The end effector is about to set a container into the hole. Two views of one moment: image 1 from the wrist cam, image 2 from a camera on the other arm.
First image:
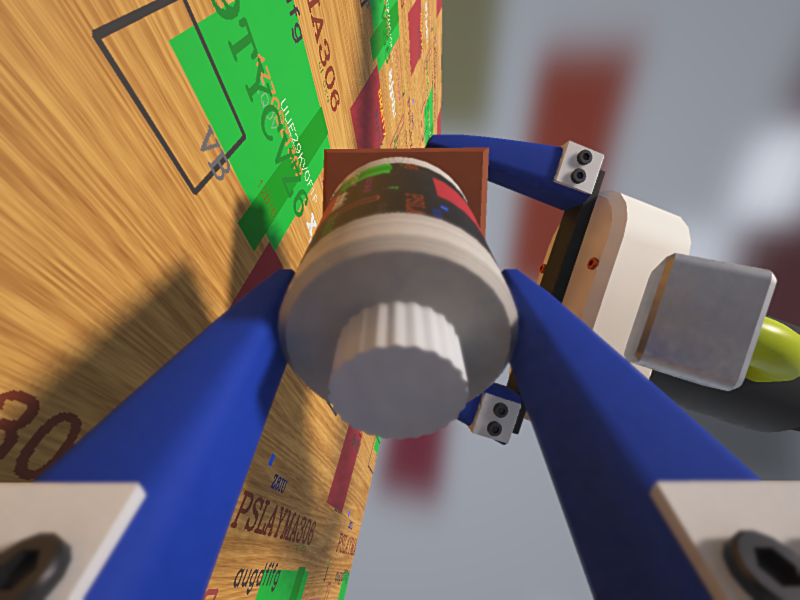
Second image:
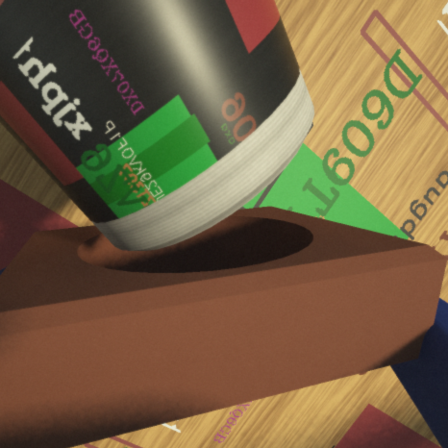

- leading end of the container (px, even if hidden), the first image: (398, 230)
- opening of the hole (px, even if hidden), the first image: (401, 244)
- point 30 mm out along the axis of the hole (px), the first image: (391, 232)
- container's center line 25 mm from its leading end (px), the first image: (398, 266)
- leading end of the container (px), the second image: (205, 177)
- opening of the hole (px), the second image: (194, 236)
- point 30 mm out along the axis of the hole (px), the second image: (184, 85)
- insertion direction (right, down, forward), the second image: [0.06, 0.93, 0.36]
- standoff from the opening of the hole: 12.5 mm
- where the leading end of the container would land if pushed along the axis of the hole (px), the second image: (208, 234)
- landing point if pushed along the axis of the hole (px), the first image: (402, 236)
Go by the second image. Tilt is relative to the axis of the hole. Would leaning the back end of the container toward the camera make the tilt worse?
Yes
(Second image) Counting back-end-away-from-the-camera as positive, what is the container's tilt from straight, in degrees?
-17 degrees
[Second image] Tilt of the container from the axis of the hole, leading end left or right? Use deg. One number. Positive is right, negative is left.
29
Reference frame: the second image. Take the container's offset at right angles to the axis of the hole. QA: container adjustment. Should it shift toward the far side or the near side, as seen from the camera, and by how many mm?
Near side, 1.0 mm
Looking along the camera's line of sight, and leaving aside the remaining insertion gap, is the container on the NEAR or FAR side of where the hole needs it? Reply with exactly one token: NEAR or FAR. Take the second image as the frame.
FAR
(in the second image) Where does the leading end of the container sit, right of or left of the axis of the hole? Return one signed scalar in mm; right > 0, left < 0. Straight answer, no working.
3.1
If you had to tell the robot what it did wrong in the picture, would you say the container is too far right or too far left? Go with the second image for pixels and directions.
I'd say it's too far right.
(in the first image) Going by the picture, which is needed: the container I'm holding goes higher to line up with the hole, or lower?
lower
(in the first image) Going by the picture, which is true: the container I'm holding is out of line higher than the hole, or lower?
higher
